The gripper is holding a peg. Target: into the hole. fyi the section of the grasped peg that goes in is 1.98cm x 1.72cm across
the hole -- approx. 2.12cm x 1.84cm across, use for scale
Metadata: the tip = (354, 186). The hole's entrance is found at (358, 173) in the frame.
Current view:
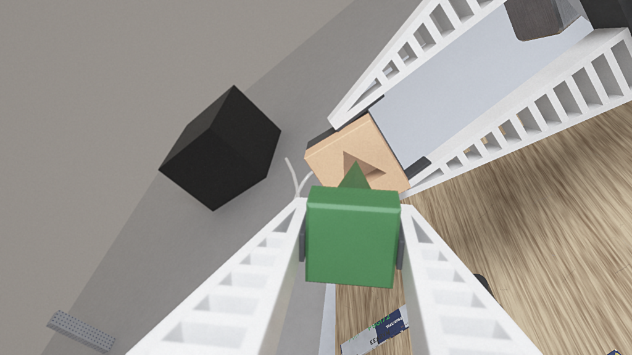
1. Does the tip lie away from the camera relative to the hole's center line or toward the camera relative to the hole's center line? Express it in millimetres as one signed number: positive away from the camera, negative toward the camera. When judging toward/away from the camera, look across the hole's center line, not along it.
0
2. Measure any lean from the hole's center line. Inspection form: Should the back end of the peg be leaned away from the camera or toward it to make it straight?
The back end should be leaned 3° away from the camera.
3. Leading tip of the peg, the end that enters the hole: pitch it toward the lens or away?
Toward the lens
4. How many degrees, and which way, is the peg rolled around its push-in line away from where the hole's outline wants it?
34° clockwise.
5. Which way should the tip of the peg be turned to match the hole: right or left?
Left
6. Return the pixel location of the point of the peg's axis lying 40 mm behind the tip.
(351, 235)
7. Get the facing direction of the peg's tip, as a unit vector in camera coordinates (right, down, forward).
[0.11, -0.35, 0.93]
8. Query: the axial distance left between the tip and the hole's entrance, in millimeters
12 mm
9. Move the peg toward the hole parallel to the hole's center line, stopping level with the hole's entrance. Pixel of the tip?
(353, 175)
